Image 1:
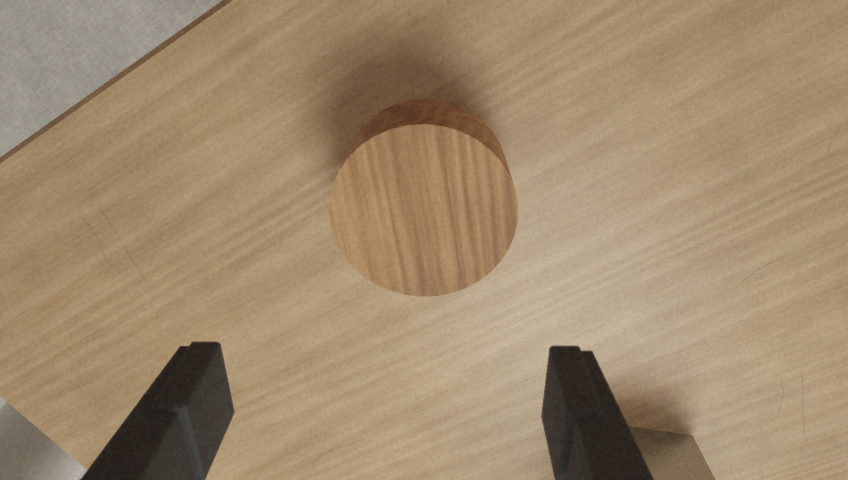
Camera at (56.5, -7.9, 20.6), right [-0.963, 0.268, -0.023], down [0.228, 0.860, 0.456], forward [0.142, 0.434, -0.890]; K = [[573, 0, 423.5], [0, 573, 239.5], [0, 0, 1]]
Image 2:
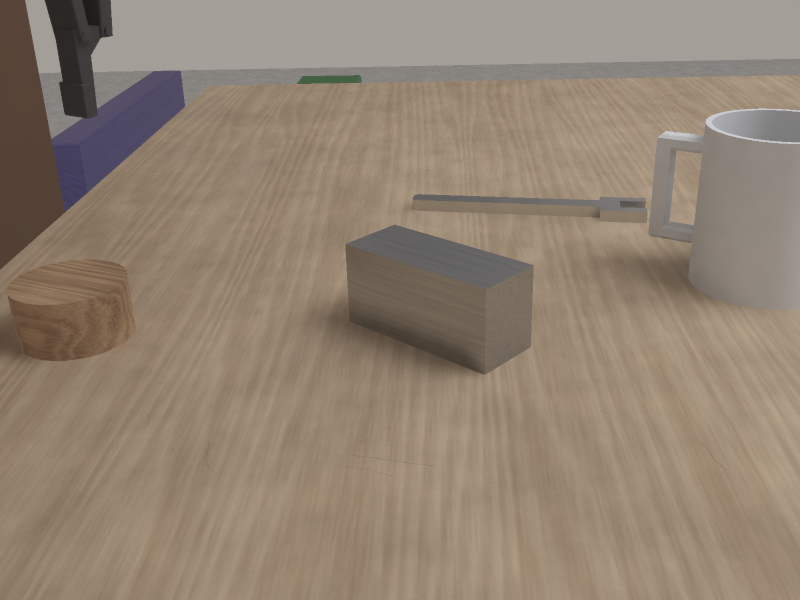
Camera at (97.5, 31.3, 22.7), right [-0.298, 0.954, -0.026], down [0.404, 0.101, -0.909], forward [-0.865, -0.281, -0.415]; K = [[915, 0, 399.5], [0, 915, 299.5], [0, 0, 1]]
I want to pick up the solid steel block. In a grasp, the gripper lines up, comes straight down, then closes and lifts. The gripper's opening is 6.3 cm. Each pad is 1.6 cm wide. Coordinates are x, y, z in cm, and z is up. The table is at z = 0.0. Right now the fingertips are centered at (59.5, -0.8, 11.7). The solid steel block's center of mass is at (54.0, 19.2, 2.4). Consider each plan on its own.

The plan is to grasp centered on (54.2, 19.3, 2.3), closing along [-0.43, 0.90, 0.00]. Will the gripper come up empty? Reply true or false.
true

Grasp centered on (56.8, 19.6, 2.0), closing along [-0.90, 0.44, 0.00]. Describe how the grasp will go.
A finger hits the solid steel block on the way in.

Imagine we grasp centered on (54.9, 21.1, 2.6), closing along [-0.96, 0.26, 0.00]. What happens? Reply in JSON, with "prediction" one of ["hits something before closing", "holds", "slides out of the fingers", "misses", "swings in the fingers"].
{"prediction": "swings in the fingers"}

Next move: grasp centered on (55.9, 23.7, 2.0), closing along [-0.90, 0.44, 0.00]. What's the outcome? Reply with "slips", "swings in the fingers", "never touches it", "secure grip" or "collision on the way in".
swings in the fingers
